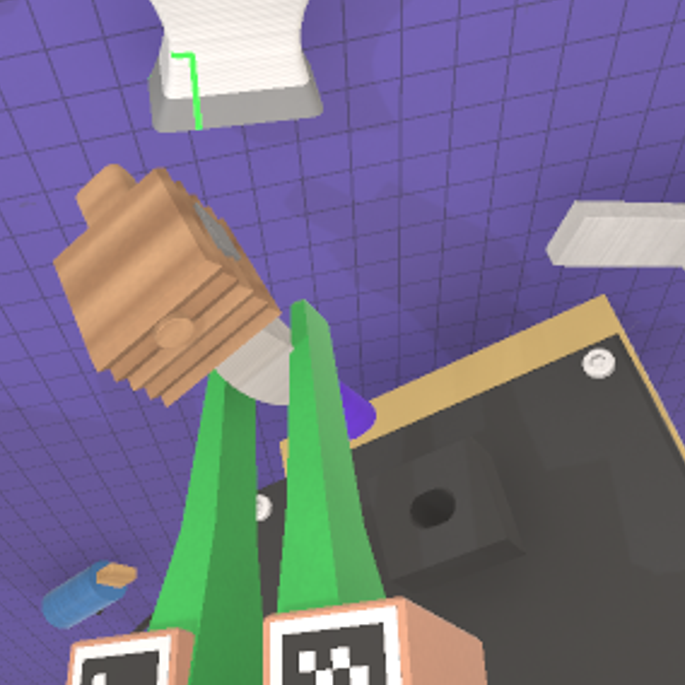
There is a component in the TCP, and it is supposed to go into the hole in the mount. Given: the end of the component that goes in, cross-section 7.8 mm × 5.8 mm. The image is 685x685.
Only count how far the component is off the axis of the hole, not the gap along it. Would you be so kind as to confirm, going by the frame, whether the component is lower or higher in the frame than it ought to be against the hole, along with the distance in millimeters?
Higher, 9 mm
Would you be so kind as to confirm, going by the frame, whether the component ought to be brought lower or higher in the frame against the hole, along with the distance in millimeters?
Lower, 9 mm
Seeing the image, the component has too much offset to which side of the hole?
The left
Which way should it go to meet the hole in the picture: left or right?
Right
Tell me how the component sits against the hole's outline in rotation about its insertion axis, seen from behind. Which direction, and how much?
Counterclockwise, 15 degrees
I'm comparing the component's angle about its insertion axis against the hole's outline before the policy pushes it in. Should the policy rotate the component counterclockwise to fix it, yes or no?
No.
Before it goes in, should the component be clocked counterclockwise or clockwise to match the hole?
clockwise
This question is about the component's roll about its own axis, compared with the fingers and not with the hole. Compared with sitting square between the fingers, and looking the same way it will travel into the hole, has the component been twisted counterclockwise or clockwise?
counterclockwise
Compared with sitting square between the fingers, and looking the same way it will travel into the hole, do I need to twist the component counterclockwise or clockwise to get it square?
clockwise
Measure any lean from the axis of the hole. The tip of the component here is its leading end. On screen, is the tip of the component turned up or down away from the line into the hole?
up
